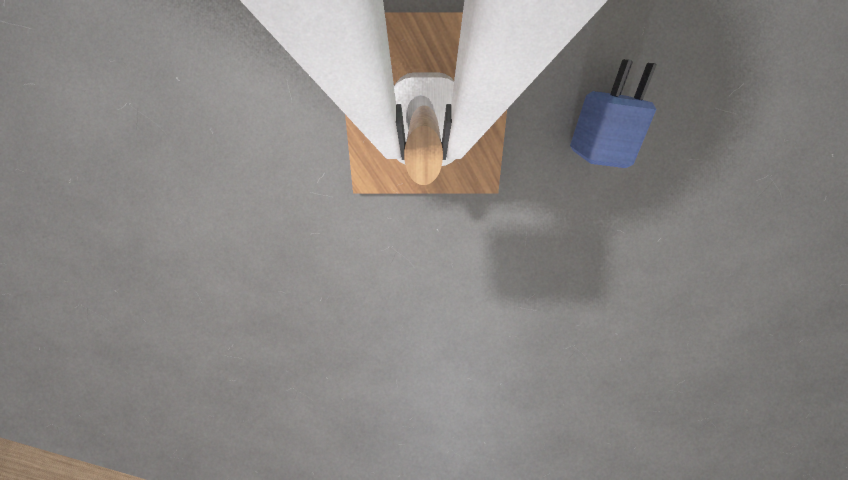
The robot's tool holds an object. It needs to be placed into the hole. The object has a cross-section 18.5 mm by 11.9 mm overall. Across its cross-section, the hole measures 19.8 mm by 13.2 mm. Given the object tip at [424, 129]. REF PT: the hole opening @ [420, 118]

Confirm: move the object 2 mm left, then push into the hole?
Yes. It's already straight, so go ahead.

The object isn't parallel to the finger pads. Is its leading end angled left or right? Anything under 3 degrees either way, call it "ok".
ok
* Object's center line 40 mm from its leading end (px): [423, 156]
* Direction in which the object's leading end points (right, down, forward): [0.01, -0.47, 0.88]
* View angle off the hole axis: 10 degrees

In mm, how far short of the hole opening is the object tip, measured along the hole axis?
Hard to tell when looking along the axis: about 18 to 37 mm. A side view would settle it.
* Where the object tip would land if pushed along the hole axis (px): [424, 117]
